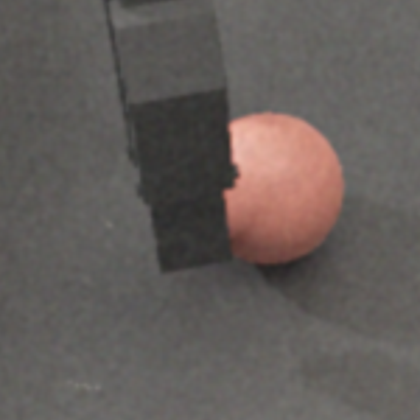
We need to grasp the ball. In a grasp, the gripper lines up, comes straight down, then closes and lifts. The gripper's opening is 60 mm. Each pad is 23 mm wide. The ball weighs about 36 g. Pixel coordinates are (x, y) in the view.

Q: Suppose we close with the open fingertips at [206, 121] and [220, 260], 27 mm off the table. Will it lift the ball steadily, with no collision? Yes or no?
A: Yes
